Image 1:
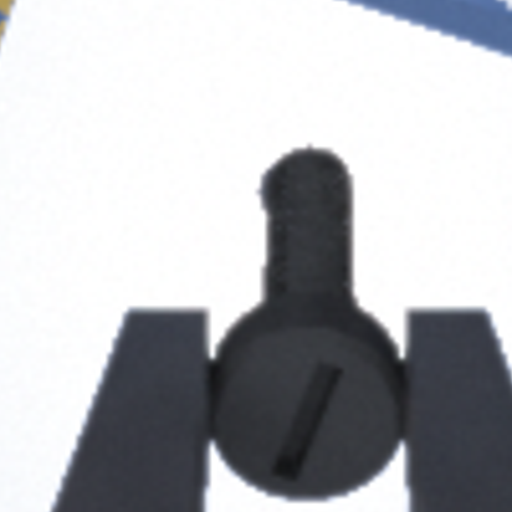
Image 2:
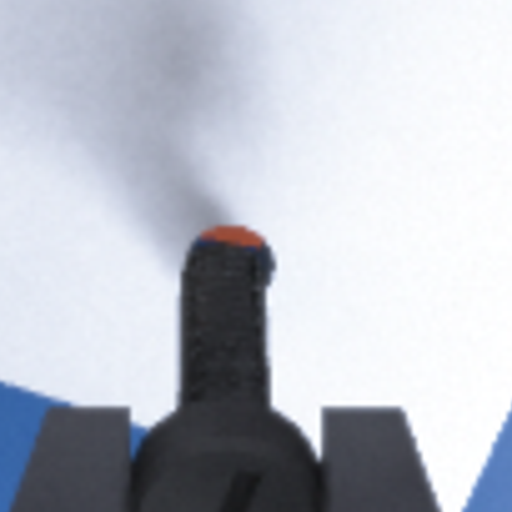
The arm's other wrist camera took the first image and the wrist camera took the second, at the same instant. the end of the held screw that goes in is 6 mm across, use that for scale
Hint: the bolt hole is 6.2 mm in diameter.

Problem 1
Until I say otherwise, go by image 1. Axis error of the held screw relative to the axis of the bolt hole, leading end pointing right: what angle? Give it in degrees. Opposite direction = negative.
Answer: 0
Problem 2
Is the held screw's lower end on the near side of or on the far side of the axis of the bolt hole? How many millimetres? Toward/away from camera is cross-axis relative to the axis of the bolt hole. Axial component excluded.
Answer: near side, 1 mm
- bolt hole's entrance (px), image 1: (302, 192)
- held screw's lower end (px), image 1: (310, 182)
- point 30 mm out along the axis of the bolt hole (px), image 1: (301, 424)
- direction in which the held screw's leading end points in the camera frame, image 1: [0.01, -0.41, 0.91]
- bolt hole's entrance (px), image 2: (230, 265)
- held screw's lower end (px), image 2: (222, 278)
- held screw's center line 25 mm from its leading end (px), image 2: (225, 466)
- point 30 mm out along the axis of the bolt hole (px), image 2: (231, 489)
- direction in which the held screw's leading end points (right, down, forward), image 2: [-0.01, -0.44, 0.90]
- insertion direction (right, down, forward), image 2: [0.00, -0.43, 0.90]
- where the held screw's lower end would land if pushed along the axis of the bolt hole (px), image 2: (222, 277)
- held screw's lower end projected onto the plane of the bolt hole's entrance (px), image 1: (310, 181)
